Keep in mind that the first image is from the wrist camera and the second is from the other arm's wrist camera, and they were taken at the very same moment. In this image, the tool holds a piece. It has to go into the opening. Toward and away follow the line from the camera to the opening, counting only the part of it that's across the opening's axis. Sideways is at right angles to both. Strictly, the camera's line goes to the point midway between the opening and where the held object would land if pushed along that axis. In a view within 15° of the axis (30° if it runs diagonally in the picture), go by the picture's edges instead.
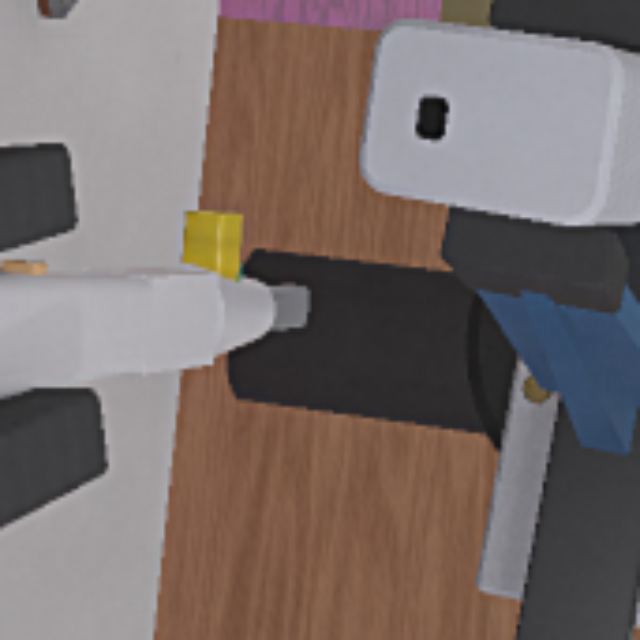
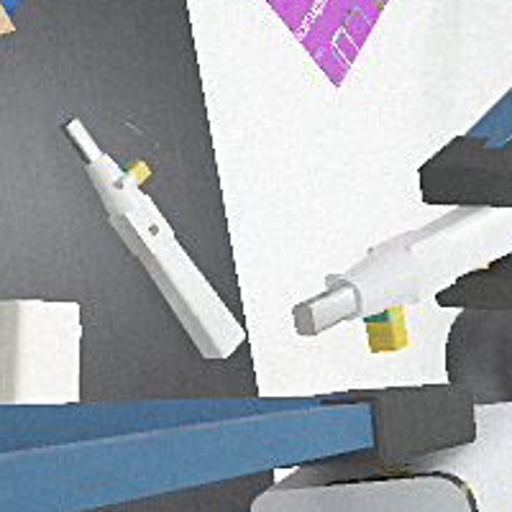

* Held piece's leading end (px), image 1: x=295, y=305
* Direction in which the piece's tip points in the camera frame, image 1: [0.41, 0.08, 0.91]
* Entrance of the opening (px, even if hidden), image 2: x=422, y=473
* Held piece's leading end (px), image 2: x=303, y=321
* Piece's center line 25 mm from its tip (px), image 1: x=179, y=315

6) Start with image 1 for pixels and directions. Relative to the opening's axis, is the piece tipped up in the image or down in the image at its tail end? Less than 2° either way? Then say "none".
none

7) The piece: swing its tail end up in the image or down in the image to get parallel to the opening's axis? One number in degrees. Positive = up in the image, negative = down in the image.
-1

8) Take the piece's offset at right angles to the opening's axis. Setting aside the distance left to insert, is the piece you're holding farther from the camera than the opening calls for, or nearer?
Farther
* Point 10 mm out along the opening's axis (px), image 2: x=456, y=444
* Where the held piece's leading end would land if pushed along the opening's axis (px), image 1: x=300, y=305

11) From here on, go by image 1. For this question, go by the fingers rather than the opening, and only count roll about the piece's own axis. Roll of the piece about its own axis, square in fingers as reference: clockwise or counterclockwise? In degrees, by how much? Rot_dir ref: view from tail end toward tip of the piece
7° clockwise
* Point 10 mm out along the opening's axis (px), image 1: x=395, y=113
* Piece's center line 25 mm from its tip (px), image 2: x=396, y=274
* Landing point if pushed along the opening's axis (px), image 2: x=298, y=323
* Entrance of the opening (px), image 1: x=432, y=118
